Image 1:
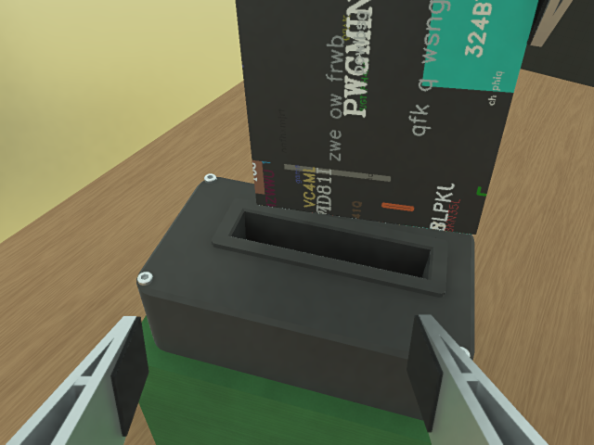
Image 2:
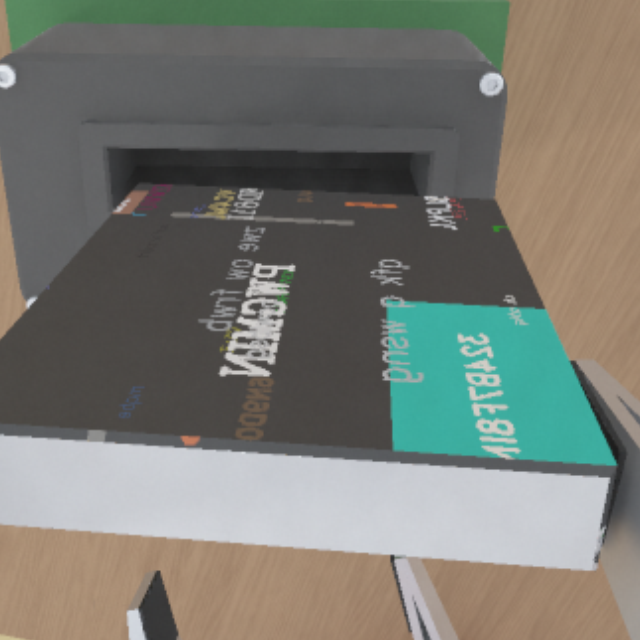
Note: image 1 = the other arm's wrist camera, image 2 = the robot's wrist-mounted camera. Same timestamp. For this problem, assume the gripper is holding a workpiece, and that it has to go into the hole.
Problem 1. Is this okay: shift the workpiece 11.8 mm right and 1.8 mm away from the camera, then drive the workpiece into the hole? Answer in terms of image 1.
No. That move goes the wrong way. Swing the workpiece's tail end 4° right and 4° toward the camera, pivoting on its leading end. Move the workpiece 11.8 mm left and 1.8 mm away from the camera. Then guide it straight in.
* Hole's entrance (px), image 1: (330, 241)
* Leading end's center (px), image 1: (363, 208)
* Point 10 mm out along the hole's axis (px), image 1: (332, 225)
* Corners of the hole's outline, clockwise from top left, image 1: (244, 209), (431, 248), (428, 277), (230, 234)
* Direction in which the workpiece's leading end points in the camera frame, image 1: [0.03, 0.78, 0.63]
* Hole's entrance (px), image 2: (268, 182)
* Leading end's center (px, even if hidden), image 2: (313, 221)
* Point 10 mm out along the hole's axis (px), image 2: (267, 196)
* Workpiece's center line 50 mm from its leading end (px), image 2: (295, 320)
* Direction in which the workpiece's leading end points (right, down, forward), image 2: [0.08, -0.35, 0.93]
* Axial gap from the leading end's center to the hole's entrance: 23.2 mm
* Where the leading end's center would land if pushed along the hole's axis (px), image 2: (312, 185)
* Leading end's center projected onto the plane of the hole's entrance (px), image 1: (357, 248)
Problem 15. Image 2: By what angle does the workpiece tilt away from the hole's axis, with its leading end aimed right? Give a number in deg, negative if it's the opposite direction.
5
